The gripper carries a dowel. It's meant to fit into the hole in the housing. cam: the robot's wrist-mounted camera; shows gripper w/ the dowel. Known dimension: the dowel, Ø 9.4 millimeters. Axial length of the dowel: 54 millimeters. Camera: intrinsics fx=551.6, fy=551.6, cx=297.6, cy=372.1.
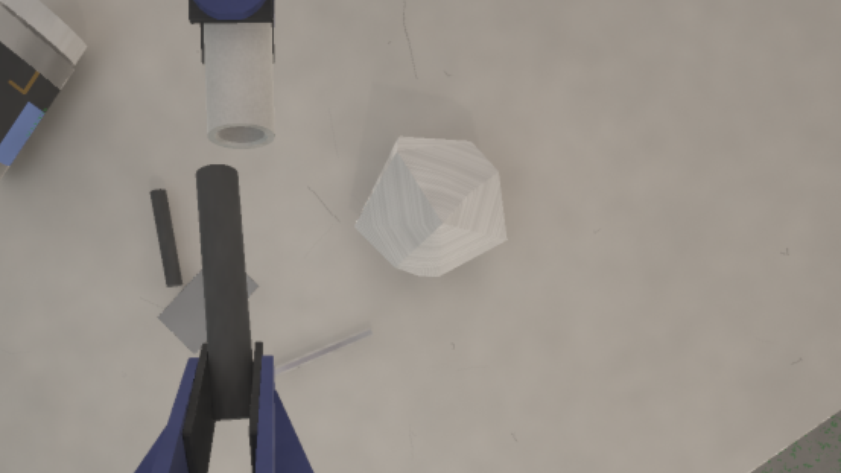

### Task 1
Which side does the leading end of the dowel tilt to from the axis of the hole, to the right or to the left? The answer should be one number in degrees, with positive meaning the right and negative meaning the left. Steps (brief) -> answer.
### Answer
Leading end at (217, 174)
50 mm back along its center line: (233, 399)
If it were straight, that would be at (224, 399)
The difference has a component of 9.8 px to the right
At about 4.63 px/mm, that's 9.8 / 4.63 = 2.1 mm
Its rear end leans asin(2.1 / 50) = 2° that way, so its leading end points to the left
So: -2
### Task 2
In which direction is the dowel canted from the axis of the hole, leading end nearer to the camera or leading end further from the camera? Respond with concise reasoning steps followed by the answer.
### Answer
If it were straight, the dowel would be seen about 73° from end-on
It's seen about 63° from end-on
Its rear end leans 73 - 63 = 10° nearer to the camera, so its leading end points further from the camera
So: Further
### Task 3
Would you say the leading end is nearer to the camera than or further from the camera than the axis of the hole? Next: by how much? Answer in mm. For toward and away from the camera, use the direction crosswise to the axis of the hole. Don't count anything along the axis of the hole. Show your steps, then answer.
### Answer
Leading end at (217, 174), hole at (241, 137)
Gap along the axis ≈ 10.7 mm
Pushed straight in, it lands at (215, 125)
Its miss has a component of 11.5 px nearer to the camera
Scale that way ≈ 1.74 px/mm
Offset = 11.5 / 1.74 = 6.6 mm
So: Nearer, 6.6 mm
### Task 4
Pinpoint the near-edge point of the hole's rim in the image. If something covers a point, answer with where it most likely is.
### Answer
(241, 127)
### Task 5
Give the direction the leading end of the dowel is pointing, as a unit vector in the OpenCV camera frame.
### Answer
[-0.09, -0.99, 0.11]
